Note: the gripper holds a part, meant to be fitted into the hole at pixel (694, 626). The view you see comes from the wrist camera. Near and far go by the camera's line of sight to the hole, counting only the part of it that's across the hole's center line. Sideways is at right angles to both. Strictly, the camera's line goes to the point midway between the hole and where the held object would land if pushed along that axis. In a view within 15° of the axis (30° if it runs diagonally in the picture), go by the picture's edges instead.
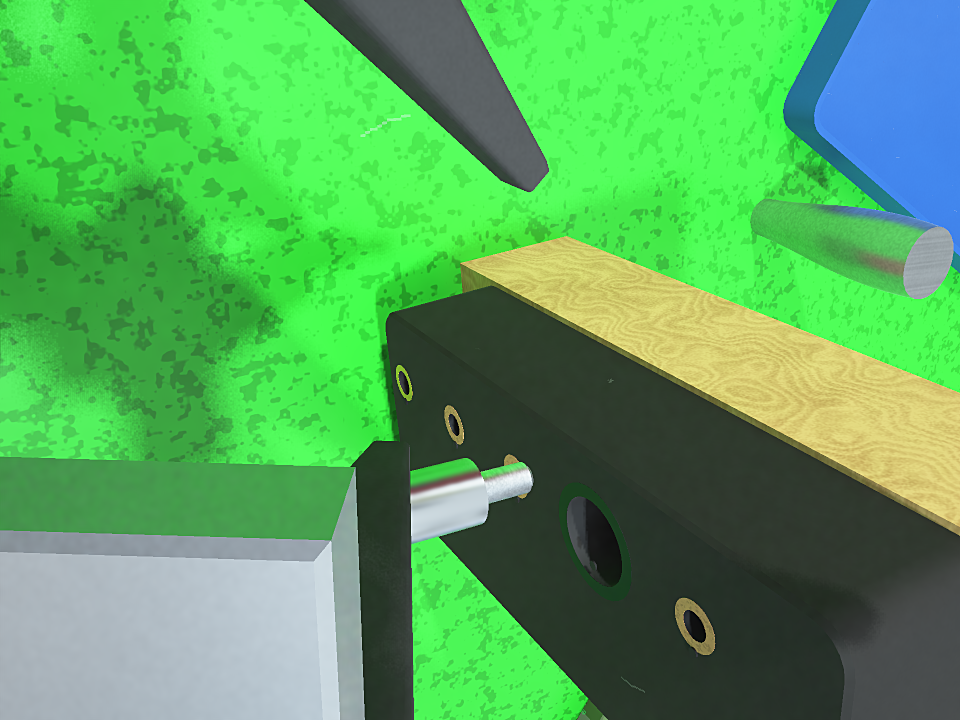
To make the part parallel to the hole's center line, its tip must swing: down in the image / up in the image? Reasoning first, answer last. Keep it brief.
Tip at (527, 476)
20 mm back along its center line: (423, 504)
If it were straight, that would be at (423, 515)
The difference has a component of 9.6 px up in the image
At about 6.13 px/mm, that's 9.6 / 6.13 = 1.6 mm
Its back end leans asin(1.6 / 20) = 5° that way, so its tip points down in the image
=> up
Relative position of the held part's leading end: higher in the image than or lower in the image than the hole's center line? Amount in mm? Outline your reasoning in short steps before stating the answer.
Tip at (527, 476), hole at (694, 626)
Gap along the axis ≈ 17.4 mm
Pushed straight in, it lands at (608, 445)
Its miss has a component of 199.8 px up in the image
Scale that way ≈ 5.85 px/mm
Offset = 199.8 / 5.85 = 34.2 mm
=> higher, 34.2 mm
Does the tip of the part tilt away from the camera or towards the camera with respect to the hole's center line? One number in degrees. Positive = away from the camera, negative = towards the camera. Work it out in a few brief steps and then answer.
If it were straight, the part would be seen about 65° from end-on
It's seen about 61° from end-on
Its back end leans 65 - 61 = 4° towards the camera, so its tip points away from the camera
=> 4
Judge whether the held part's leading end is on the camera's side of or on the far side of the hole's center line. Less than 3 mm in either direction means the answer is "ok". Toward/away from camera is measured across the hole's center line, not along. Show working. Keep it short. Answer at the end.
Tip at (527, 476), hole at (694, 626)
Gap along the axis ≈ 17.4 mm
Pushed straight in, it lands at (608, 445)
Its miss has a component of 2.1 px away from the camera
Scale that way ≈ 2.89 px/mm
Offset = 2.1 / 2.89 = 0.7 mm
=> ok
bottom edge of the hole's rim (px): (702, 642)
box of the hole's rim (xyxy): [683, 609, 706, 642]
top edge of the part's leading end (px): (523, 465)
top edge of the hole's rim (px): (687, 610)
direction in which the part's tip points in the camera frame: [0.87, -0.17, 0.47]
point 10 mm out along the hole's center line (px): (648, 649)
